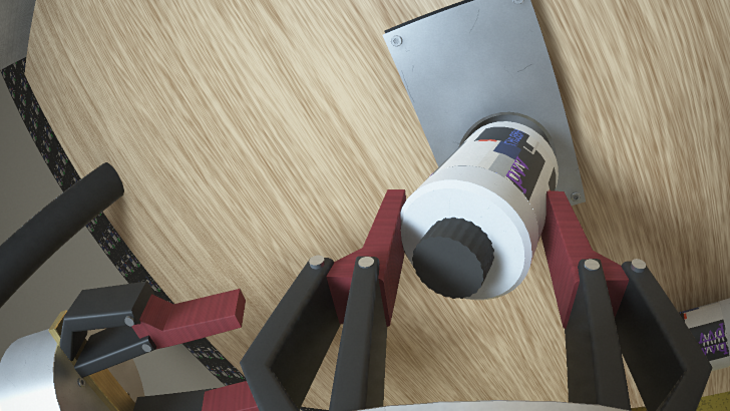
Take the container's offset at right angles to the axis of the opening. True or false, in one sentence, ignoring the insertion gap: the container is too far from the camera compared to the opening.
False, it is not too far from the camera.
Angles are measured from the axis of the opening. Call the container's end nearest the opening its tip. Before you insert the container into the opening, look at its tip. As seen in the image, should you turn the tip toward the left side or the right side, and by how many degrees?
The left side, 18 degrees
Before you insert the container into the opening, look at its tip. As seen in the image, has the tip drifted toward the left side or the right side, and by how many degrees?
The right side, 18 degrees
